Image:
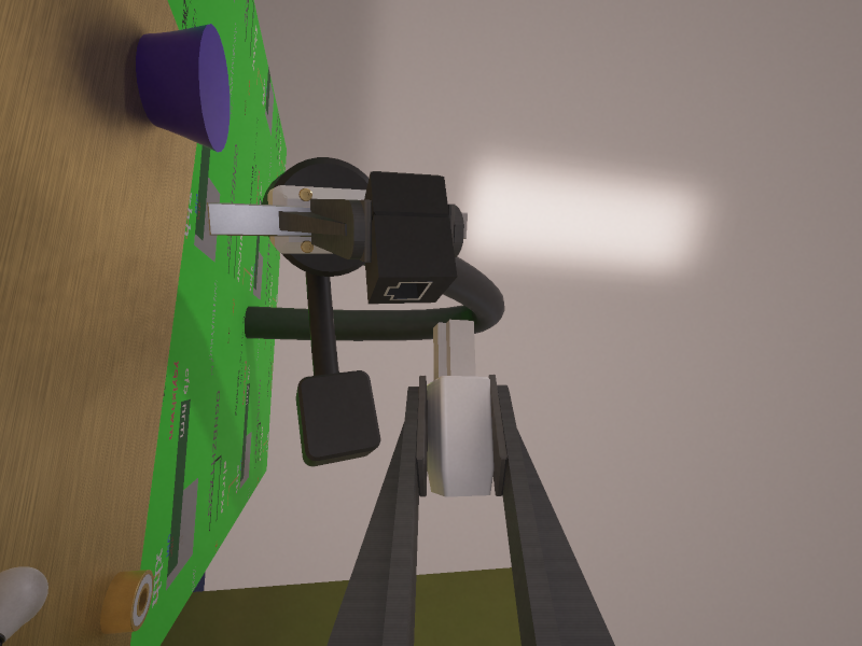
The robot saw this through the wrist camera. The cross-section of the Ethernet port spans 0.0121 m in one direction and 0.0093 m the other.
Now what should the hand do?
Tilt the gripped connector's tail end 5° right, pivoting on its tip. Move the gripped connector 10.8 mm left and 8.3 mm closer to the camera. Then guide it straight in.
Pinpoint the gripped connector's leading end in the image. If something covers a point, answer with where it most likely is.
(455, 325)
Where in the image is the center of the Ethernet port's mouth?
(410, 291)
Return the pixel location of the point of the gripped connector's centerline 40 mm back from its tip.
(459, 482)
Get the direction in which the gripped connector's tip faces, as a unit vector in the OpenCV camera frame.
[-0.01, -0.96, 0.28]
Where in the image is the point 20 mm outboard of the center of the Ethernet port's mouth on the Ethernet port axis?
(417, 367)
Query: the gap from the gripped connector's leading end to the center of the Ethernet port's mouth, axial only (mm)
8.4 mm
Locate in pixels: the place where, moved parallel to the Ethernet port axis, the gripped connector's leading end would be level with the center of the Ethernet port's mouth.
(451, 296)
